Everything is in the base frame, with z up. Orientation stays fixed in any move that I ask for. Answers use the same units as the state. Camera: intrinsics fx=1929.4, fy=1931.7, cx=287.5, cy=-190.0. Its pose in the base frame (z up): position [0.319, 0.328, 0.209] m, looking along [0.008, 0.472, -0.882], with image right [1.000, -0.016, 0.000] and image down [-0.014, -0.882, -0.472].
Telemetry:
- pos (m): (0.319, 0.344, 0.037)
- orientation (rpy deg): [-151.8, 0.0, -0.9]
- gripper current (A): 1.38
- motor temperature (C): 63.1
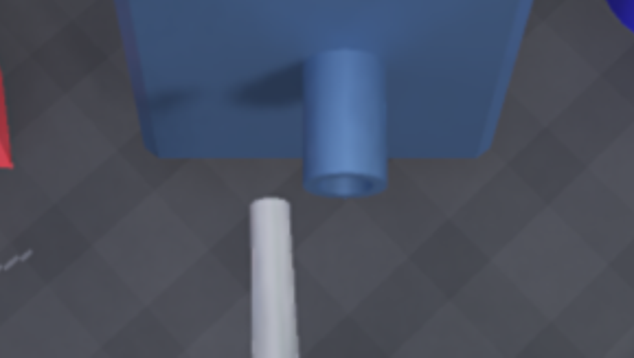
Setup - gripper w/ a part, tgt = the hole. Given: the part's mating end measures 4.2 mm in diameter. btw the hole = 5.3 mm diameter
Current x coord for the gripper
0.319

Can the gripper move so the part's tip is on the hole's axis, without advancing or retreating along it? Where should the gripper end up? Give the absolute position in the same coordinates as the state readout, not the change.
(0.326, 0.344, 0.035)
